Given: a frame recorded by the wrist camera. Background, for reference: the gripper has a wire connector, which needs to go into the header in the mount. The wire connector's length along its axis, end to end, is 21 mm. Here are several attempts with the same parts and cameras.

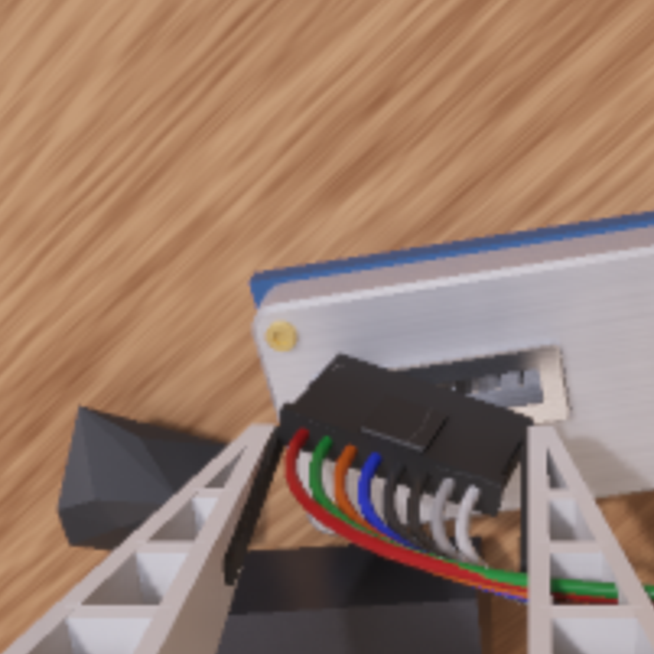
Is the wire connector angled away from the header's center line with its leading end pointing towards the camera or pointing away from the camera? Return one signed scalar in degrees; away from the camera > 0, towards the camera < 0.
-6.5
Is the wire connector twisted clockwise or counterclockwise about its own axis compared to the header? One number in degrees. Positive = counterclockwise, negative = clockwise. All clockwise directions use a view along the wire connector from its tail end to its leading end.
-21.4
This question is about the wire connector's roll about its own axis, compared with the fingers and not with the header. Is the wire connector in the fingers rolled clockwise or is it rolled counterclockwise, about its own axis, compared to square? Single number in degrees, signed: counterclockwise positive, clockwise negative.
-11.1

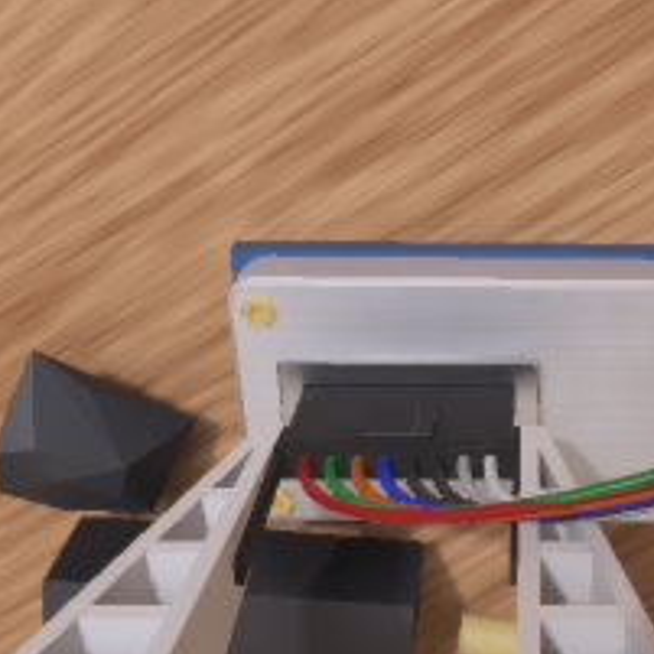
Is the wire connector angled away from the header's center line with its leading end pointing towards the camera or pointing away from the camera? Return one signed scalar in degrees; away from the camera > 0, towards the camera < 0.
0.0
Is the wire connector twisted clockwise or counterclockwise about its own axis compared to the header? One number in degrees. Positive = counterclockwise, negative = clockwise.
0.0
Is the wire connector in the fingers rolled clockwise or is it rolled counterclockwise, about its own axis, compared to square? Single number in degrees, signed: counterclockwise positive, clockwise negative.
0.0

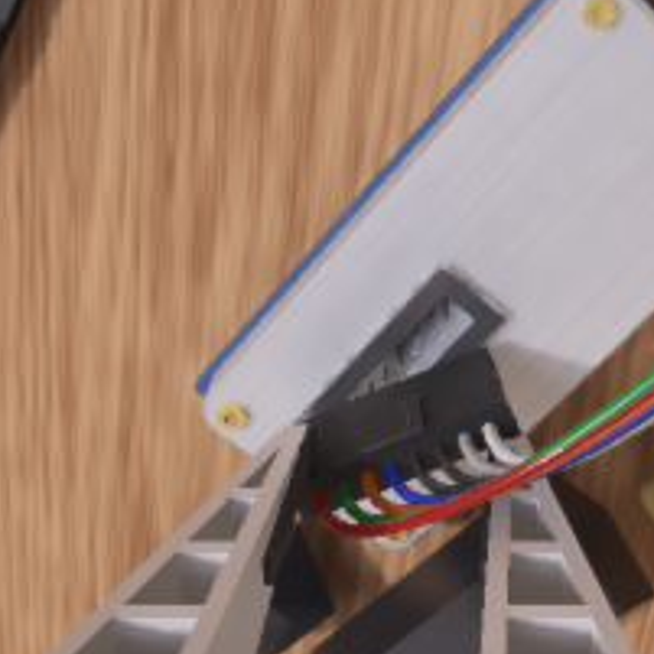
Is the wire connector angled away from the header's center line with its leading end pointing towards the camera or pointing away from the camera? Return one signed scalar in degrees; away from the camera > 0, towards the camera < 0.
-1.0
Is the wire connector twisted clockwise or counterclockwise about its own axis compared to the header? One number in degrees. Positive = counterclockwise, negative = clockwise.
-26.8
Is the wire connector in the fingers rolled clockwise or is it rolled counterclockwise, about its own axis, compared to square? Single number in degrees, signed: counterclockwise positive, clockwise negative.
+20.7

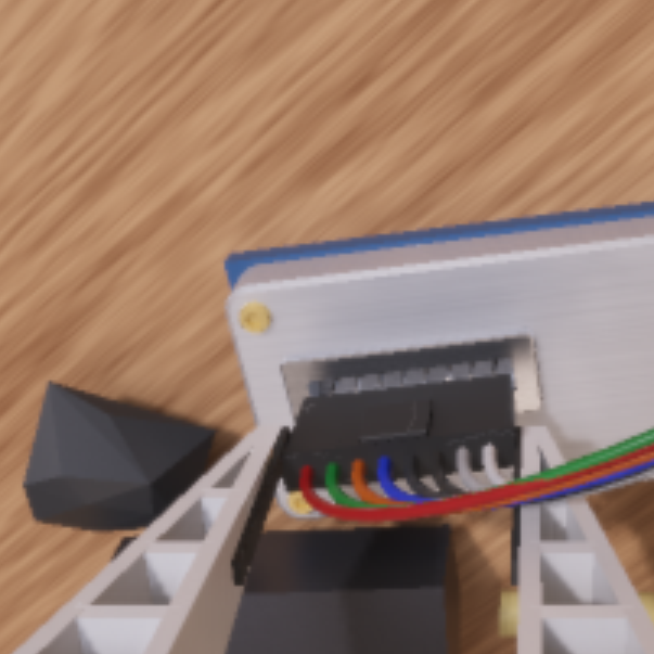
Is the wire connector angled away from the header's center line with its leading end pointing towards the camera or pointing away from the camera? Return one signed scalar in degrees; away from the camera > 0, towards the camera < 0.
+0.1
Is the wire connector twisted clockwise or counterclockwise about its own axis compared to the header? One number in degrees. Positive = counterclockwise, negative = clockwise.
0.0
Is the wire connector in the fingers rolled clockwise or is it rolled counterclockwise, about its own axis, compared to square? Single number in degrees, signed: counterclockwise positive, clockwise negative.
+7.9
